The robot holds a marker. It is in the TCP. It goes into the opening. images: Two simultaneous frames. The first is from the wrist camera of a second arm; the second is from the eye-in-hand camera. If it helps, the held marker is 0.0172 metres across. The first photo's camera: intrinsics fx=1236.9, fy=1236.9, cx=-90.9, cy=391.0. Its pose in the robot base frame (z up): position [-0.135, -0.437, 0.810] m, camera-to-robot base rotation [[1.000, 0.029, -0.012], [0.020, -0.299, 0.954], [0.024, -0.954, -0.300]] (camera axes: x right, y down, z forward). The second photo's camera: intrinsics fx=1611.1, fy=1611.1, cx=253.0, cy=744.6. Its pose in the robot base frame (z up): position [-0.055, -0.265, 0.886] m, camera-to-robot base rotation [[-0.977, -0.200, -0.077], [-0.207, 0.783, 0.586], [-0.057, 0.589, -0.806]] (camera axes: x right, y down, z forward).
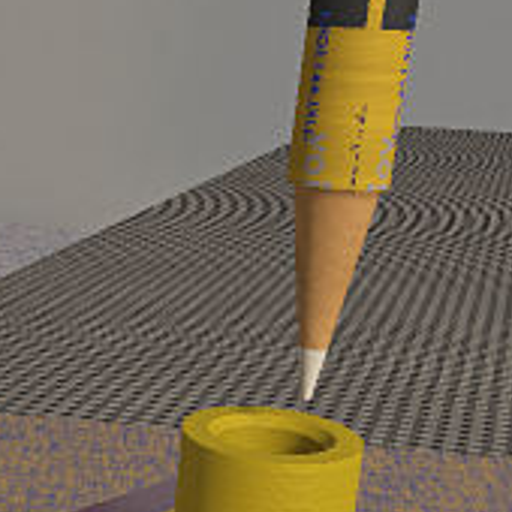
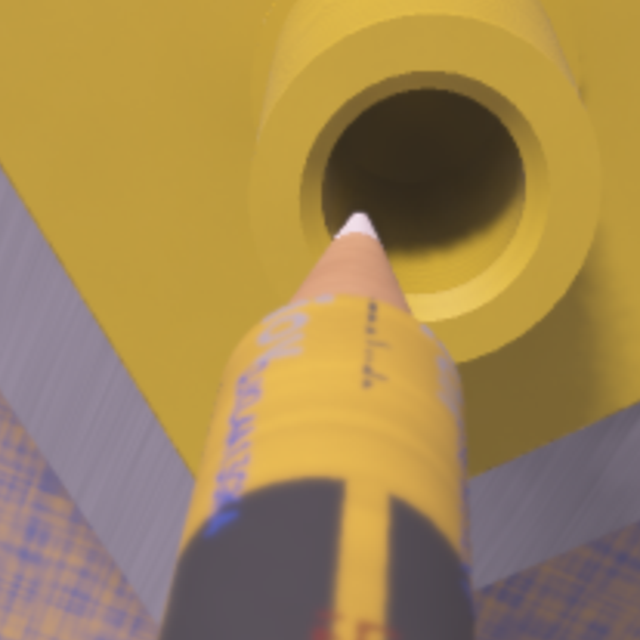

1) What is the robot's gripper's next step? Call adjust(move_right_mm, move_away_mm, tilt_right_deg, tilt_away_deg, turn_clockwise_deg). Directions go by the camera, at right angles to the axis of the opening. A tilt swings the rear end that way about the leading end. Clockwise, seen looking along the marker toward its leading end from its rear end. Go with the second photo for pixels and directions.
adjust(5.9, 0.7, 2, -1, 0)
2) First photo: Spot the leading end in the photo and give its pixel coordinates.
[305, 398]
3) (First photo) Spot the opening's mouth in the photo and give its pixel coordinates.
[271, 433]
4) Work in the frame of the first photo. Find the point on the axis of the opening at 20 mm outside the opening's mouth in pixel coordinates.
[283, 327]
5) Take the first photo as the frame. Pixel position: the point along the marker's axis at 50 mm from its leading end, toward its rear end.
[346, 120]
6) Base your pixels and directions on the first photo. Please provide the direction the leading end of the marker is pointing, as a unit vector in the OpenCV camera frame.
[-0.05, 0.96, 0.28]
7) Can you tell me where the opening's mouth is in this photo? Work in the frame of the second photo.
[423, 202]
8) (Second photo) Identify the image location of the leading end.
[359, 222]
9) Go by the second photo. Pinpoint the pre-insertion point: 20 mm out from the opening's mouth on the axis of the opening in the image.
[430, 279]
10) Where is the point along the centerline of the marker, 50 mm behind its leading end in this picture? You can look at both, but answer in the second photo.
[332, 488]
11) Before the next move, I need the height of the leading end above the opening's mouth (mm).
6.6 mm
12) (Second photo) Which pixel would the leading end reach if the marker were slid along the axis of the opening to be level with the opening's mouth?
[359, 199]
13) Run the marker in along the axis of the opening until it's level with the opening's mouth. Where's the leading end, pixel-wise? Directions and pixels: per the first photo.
[301, 432]
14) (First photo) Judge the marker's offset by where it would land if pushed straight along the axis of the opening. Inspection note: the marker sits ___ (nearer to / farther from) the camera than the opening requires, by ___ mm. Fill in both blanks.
Farther from, 2.8 mm
